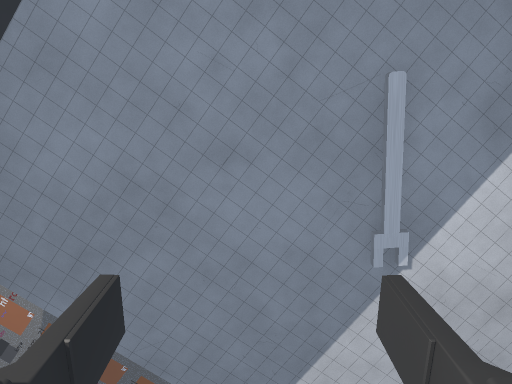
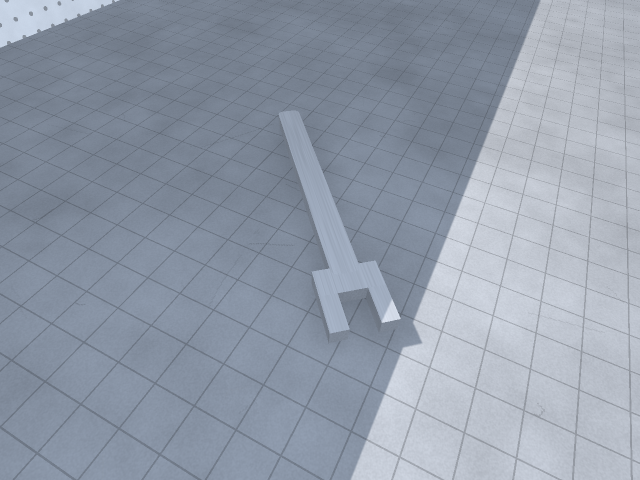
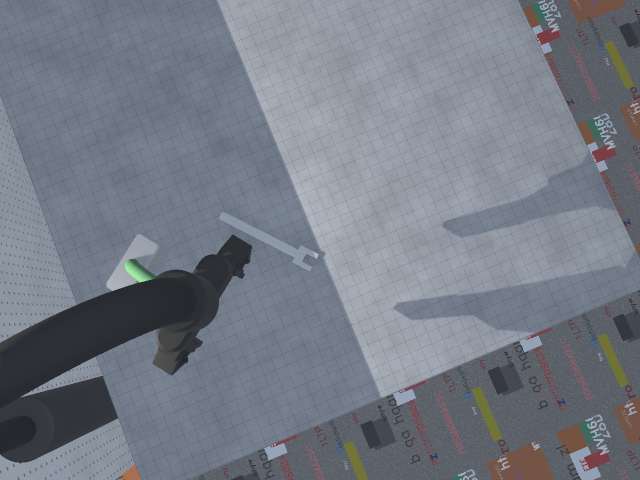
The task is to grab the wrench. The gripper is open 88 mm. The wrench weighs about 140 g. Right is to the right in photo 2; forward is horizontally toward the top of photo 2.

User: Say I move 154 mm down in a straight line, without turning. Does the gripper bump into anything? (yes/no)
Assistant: no
